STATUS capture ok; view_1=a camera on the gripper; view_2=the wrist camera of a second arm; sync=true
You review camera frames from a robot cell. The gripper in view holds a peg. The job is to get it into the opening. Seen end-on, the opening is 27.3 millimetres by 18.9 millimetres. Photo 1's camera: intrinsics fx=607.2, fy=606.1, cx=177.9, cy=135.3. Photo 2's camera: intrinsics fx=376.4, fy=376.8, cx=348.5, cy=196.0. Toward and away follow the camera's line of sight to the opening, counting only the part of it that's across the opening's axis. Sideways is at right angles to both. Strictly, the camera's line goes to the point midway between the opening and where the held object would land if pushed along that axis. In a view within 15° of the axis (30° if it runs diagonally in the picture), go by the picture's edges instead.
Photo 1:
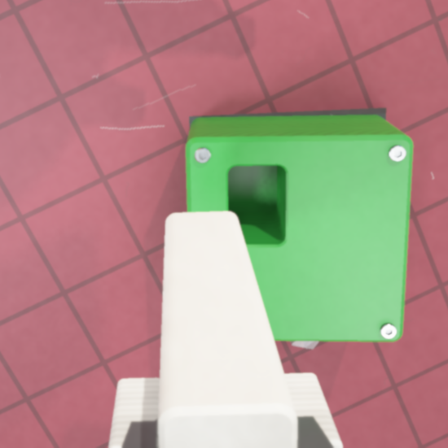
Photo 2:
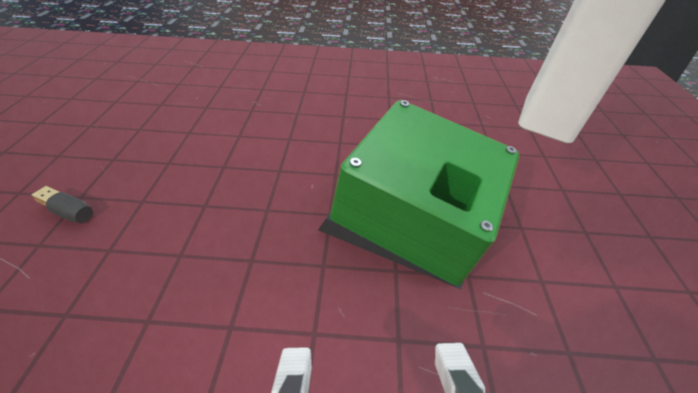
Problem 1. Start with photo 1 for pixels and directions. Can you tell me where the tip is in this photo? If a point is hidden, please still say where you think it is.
(202, 260)

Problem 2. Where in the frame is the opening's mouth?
(257, 206)

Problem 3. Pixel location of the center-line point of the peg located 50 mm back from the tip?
(215, 377)

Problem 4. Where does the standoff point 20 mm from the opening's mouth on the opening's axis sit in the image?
(261, 228)

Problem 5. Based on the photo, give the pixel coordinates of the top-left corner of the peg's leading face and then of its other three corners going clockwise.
(168, 215), (234, 213), (235, 304), (171, 305)

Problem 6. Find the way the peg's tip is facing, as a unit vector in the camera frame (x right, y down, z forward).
[-0.01, -0.21, 0.98]

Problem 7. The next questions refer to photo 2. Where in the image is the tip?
(547, 119)

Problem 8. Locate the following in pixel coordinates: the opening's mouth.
(457, 184)

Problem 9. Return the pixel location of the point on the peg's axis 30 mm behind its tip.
(595, 34)

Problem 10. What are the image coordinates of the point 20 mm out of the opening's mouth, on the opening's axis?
(475, 150)

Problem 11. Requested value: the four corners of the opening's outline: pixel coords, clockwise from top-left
(446, 159), (483, 176), (469, 212), (428, 192)

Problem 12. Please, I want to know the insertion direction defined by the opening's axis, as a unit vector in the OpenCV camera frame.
[-0.18, 0.68, 0.71]

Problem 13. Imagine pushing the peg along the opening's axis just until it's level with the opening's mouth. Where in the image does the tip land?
(491, 202)

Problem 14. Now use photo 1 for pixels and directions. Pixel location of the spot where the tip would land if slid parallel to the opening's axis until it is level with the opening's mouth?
(206, 204)

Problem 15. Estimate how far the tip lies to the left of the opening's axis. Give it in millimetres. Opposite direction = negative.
16.5

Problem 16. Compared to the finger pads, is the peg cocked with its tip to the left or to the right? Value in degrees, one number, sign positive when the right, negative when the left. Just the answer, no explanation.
0

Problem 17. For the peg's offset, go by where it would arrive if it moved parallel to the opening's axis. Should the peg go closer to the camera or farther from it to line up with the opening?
Farther

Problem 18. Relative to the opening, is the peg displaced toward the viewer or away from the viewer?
Toward the viewer

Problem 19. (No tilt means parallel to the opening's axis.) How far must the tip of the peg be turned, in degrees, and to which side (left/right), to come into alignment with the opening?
4 degrees, right

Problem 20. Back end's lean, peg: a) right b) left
a
